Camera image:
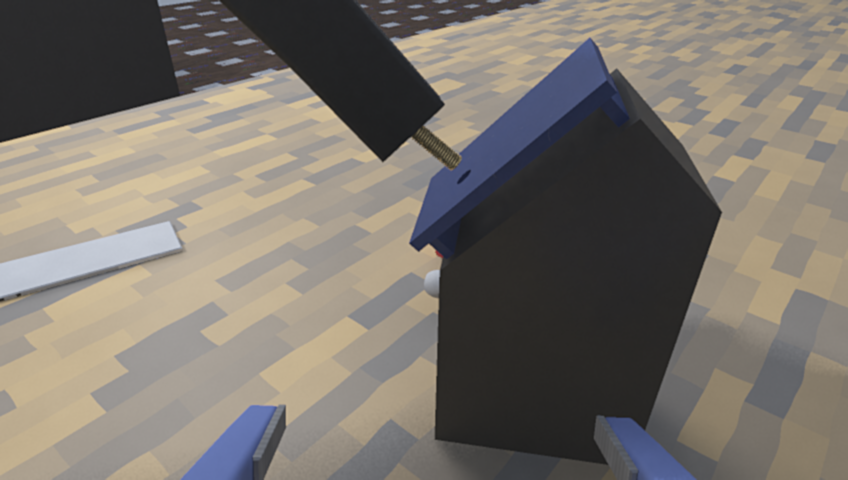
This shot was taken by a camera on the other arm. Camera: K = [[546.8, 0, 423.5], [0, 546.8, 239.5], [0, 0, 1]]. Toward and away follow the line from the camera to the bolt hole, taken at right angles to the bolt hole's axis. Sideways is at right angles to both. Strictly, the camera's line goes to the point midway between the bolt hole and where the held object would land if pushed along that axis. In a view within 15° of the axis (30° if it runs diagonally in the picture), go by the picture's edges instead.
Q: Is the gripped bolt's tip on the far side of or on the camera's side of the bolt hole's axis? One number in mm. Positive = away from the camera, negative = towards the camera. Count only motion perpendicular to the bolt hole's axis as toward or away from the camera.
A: -28.3
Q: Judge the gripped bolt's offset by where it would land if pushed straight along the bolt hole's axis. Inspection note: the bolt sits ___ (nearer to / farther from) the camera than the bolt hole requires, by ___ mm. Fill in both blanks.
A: Nearer to, 28.3 mm
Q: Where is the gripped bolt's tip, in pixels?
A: (456, 163)
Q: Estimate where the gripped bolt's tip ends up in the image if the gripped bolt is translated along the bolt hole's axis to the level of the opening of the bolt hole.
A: (489, 195)
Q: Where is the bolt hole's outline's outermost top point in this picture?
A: (470, 169)
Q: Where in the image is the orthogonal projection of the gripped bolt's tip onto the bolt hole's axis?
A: (436, 150)
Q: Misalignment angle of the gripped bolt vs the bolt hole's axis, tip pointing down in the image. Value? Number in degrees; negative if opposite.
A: -4
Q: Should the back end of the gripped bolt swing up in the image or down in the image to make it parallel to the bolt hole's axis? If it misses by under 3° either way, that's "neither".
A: Up
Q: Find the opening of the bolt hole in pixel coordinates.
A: (463, 176)
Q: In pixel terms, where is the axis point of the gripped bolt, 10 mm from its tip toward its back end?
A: (421, 135)
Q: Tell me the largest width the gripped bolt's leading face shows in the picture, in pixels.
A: 18 px
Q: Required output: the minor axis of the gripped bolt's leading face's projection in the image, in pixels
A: 5 px
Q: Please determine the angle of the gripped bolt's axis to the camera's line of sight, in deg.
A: 73°
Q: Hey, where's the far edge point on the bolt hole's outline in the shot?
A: (462, 175)
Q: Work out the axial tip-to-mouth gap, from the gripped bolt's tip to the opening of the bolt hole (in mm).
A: 10.6 mm
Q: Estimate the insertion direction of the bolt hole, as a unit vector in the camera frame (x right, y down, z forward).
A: [0.72, 0.64, 0.27]
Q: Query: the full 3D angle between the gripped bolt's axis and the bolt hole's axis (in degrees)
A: 6°
